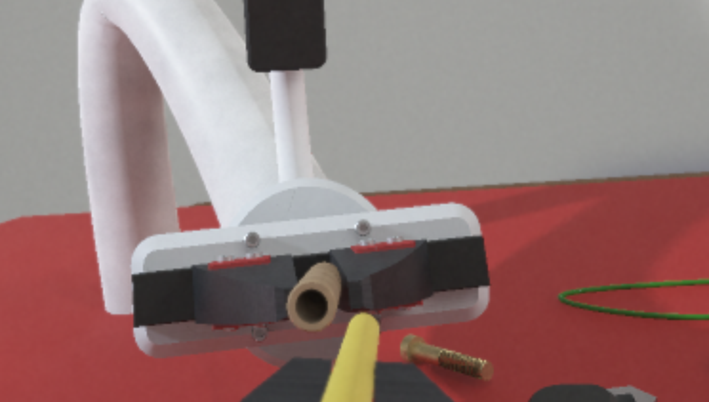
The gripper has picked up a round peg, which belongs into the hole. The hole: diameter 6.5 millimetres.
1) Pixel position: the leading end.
x=363, y=329
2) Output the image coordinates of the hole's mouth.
x=311, y=306
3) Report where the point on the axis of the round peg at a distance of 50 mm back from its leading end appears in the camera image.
x=349, y=391
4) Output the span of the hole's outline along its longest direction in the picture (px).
35 px
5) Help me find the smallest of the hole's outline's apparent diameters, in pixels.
33 px
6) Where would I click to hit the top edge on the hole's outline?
x=311, y=288
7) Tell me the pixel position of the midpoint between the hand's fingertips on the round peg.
x=352, y=376
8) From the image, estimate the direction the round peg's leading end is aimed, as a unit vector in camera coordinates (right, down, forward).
[0.08, 0.23, 0.97]
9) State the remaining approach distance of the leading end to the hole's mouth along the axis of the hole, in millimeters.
Hard to tell when looking along the axis: roughly 0 to 9 mm. A side view would settle it.
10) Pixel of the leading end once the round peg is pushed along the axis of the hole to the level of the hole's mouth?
x=363, y=326
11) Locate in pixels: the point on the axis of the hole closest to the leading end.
x=310, y=309
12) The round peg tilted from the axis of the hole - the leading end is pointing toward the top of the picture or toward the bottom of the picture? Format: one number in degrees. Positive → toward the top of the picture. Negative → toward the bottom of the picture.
1.0
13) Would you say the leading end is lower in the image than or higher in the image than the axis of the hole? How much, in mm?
lower, 4 mm
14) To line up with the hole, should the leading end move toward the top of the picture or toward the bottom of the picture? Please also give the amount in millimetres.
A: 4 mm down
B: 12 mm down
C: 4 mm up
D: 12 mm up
C
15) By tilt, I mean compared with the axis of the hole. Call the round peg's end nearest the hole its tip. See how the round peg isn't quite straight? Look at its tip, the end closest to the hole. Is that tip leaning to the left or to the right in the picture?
Right
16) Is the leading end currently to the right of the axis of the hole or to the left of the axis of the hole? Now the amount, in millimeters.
right, 10 mm
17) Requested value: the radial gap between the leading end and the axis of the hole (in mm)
11 mm
